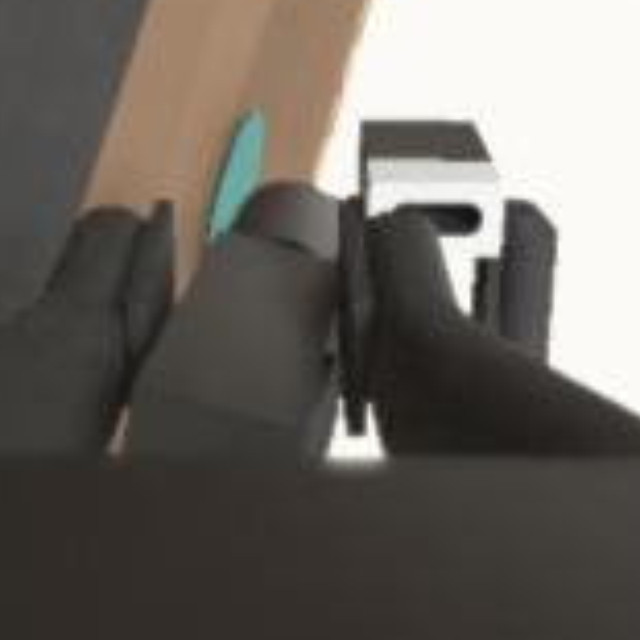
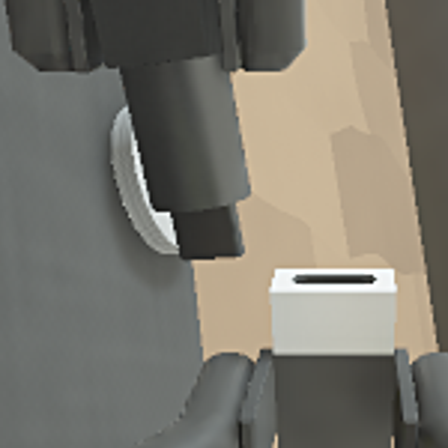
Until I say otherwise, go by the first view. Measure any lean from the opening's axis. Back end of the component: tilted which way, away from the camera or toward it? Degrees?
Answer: Toward the camera, 2°
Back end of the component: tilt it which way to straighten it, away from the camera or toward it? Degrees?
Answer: Away from the camera, 2°
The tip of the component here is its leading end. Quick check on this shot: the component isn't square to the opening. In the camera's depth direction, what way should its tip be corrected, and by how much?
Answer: Toward the camera, 2°
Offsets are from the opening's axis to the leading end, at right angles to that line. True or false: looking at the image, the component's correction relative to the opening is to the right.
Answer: True
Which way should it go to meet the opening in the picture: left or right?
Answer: Right
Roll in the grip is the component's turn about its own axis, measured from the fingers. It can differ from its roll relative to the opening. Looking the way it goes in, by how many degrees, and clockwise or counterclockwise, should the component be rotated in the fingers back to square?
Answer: It should be rotated 13° counterclockwise back to square.
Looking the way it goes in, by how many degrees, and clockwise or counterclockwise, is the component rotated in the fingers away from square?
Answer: It's rotated 13° clockwise away from square.
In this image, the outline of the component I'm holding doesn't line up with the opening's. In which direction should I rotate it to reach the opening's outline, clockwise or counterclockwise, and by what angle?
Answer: Counterclockwise, 12°.
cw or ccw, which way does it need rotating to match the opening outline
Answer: ccw
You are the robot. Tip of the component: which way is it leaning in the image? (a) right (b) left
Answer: a
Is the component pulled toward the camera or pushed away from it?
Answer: pulled
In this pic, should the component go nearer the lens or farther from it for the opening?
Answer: Farther
